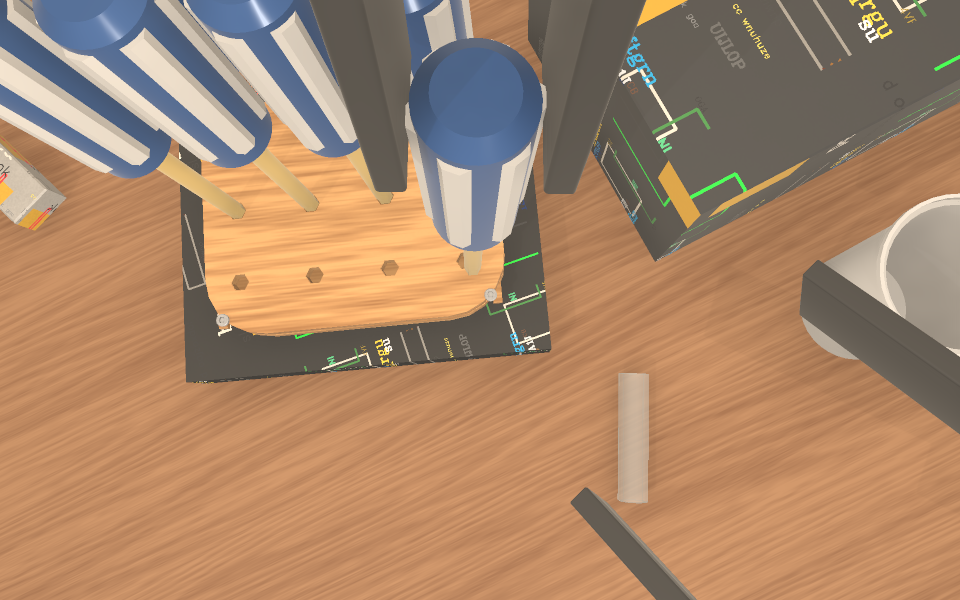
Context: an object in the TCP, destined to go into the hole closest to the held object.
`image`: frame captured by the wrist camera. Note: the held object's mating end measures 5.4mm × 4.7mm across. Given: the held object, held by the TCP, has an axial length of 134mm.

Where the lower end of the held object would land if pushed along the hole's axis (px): (472, 268)
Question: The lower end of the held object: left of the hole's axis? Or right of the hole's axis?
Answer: Right
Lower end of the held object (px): (472, 268)
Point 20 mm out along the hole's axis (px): (460, 247)
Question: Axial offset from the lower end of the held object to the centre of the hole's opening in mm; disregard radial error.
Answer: Can't tell exactly from nearly end-on: about 0 to 11 mm. A side view would settle it.
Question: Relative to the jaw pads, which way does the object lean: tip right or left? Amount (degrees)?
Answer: 0.2 degrees left
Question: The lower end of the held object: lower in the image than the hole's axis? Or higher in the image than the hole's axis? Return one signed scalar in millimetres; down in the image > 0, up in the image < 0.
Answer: 2.7
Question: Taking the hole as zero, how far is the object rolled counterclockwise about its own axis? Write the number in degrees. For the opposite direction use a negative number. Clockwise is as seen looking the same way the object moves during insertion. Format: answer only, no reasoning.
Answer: -2.6
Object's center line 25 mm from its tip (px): (473, 252)
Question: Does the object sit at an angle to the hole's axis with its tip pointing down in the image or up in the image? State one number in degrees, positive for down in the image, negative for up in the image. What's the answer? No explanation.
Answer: 0.0
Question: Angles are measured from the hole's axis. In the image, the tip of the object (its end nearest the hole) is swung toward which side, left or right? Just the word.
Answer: left
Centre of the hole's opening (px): (465, 260)
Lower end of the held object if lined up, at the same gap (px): (465, 260)
